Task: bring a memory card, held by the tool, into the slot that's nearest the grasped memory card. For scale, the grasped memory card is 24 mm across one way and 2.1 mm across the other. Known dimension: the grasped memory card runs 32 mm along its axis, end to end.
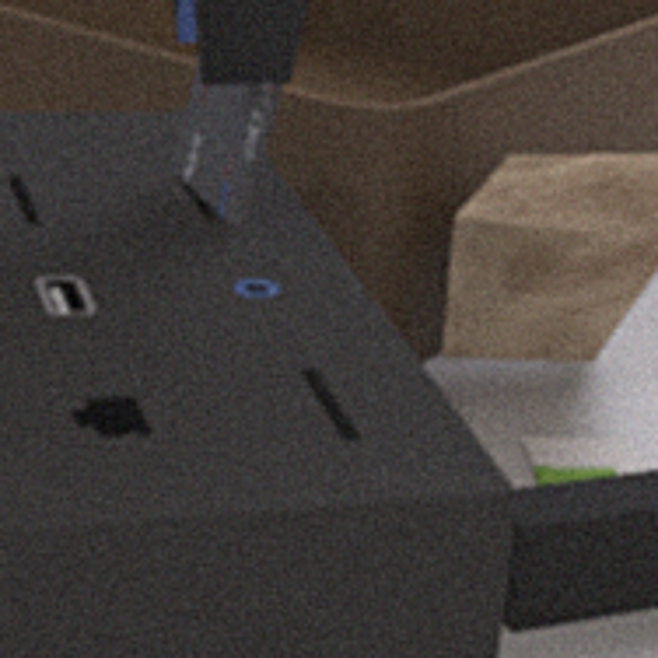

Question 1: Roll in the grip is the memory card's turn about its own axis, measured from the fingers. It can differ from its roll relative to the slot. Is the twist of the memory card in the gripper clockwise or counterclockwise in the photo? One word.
counterclockwise

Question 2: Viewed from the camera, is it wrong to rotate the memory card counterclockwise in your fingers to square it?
Yes

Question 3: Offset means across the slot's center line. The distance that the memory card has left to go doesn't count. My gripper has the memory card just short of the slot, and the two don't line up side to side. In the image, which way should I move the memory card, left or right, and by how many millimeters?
Left, 1.7 mm

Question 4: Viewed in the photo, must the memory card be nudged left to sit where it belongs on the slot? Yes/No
Yes

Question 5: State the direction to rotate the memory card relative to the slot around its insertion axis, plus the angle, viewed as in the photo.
clockwise, 15°

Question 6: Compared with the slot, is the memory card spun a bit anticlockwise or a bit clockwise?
anticlockwise

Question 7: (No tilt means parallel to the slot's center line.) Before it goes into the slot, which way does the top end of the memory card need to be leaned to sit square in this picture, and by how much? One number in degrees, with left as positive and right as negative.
10°

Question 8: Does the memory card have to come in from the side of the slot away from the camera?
No

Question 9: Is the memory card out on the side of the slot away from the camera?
No
